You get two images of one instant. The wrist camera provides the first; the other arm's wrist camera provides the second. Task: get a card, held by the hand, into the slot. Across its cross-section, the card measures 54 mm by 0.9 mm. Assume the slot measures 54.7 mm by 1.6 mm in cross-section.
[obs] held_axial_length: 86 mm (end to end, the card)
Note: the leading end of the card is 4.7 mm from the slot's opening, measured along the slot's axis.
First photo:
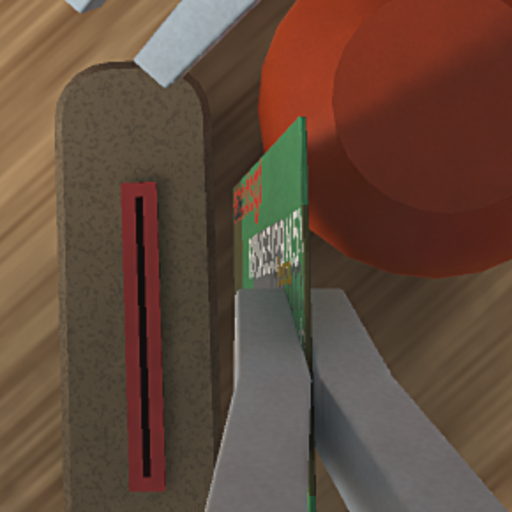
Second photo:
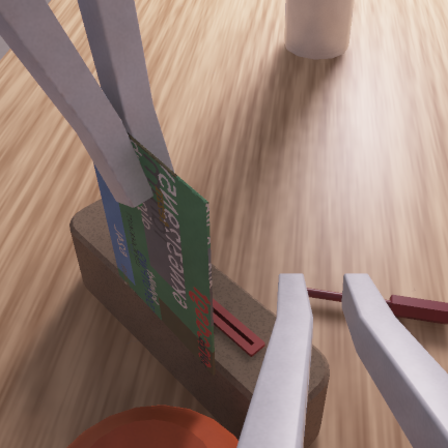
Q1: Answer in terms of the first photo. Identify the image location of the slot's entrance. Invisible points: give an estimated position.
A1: (142, 335)
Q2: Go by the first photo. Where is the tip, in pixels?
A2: (237, 329)
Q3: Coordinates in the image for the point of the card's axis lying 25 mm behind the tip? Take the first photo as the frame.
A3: (252, 330)
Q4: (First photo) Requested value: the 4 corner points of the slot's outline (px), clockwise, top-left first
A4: (135, 200), (143, 200), (150, 473), (142, 473)
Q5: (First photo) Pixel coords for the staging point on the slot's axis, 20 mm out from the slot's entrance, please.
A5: (137, 347)
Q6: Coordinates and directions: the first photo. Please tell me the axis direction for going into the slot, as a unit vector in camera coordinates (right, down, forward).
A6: [0.07, 0.07, 1.00]
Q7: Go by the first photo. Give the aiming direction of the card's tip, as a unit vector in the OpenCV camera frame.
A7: [0.00, 0.16, 0.99]
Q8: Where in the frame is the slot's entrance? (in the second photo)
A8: (201, 299)
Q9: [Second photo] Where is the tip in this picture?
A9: (164, 321)
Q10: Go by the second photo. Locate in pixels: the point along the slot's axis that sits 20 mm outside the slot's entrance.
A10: (199, 263)
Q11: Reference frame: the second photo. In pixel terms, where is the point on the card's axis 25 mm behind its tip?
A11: (158, 281)
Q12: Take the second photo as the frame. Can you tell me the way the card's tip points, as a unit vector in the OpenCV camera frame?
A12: [-0.01, 0.68, 0.73]
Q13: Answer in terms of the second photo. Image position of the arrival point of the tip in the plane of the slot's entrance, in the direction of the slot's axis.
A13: (165, 329)
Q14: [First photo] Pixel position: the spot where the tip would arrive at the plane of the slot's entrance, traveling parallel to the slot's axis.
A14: (236, 326)
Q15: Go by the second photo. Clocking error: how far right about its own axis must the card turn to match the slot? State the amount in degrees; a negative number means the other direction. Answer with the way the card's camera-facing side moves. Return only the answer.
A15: 1
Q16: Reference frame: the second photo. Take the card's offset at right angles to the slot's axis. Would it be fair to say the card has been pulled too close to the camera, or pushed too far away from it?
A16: pulled
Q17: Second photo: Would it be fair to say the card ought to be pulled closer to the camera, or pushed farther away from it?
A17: pushed
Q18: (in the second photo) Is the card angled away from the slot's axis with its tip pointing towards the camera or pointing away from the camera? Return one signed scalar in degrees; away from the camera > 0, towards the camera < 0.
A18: 7
